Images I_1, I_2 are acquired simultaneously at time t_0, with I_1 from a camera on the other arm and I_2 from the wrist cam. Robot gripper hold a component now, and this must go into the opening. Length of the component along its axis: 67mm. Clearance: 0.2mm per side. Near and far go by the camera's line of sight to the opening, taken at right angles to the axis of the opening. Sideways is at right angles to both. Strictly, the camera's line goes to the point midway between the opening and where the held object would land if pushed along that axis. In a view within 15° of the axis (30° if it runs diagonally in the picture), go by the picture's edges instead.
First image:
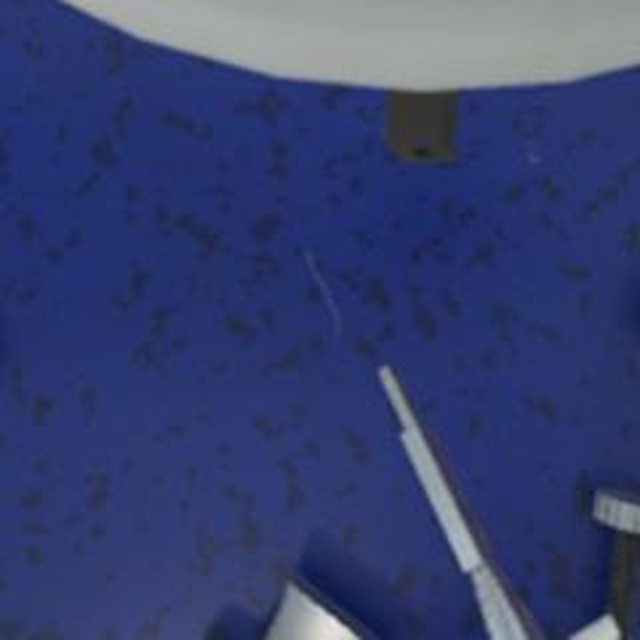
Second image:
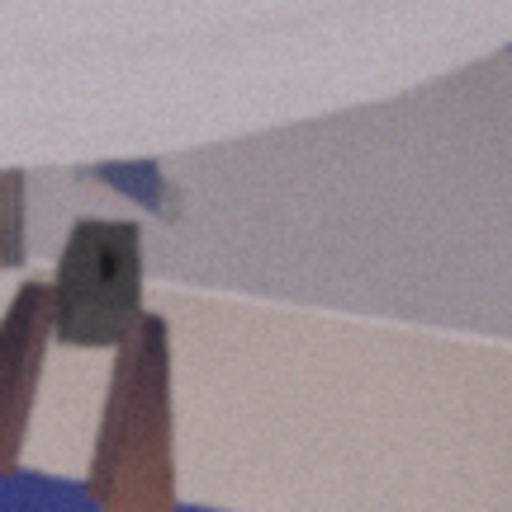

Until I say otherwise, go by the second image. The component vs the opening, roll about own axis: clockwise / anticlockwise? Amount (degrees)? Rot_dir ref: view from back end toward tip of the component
Unclear from this view: probably between 17 deg clockwise and 13 deg anticlockwise. A closer look or another angle would help.
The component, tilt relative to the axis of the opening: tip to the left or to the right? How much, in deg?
26 deg right
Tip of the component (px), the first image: x=386, y=368
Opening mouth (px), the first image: x=422, y=152
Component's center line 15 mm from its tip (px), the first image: x=448, y=497
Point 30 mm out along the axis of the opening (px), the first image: x=413, y=409
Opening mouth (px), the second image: x=108, y=262
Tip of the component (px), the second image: x=177, y=205
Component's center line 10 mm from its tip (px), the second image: x=137, y=178
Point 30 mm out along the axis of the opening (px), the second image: x=148, y=192
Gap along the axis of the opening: 26 mm
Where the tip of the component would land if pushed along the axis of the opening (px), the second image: x=139, y=263
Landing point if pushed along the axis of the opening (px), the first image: x=396, y=153
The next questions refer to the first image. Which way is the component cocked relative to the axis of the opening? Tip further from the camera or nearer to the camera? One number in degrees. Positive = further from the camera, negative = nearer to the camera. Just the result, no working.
8
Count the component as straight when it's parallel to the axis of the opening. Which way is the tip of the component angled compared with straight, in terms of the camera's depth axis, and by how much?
Away from the camera, 8°
